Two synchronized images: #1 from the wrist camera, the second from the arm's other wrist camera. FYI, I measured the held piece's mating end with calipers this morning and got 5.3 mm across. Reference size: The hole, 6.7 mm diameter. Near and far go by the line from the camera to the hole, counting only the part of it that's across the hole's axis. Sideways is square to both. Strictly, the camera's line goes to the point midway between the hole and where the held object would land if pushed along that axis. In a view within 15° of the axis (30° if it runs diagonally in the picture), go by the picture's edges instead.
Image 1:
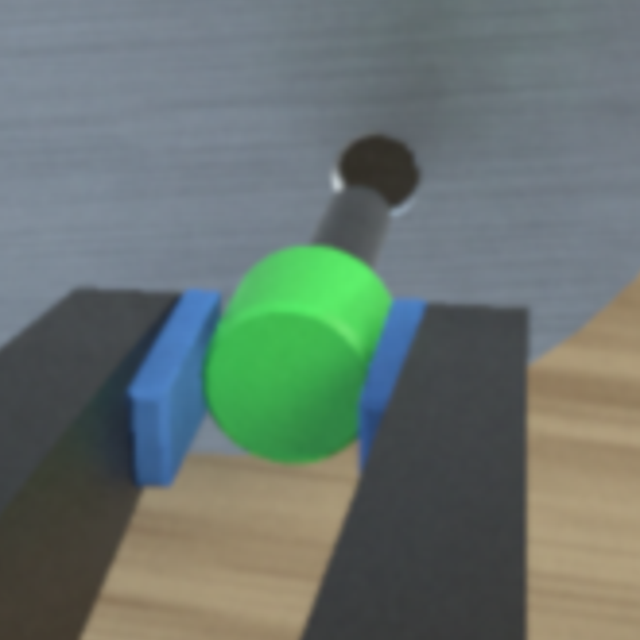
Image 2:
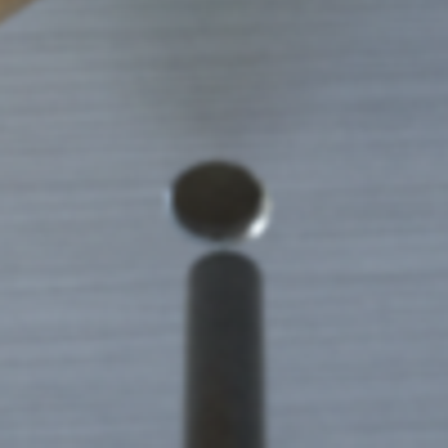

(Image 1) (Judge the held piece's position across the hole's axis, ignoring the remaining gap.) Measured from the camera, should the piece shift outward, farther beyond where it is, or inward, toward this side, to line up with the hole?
Inward
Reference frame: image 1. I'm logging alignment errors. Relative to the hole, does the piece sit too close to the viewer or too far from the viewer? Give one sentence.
It sits too far from the viewer.
